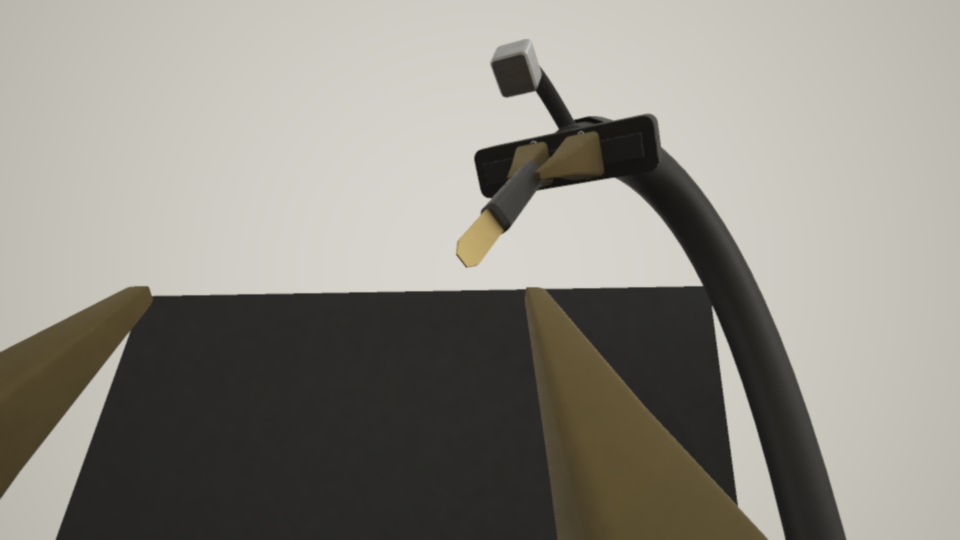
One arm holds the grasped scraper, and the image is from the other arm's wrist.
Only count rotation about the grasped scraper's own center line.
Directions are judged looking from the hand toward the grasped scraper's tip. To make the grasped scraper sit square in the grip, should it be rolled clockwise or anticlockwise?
anticlockwise
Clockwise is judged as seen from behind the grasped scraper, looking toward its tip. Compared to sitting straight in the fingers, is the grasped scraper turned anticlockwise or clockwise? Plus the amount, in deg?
clockwise, 24 deg
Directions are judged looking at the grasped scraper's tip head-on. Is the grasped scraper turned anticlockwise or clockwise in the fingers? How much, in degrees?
anticlockwise, 24 deg
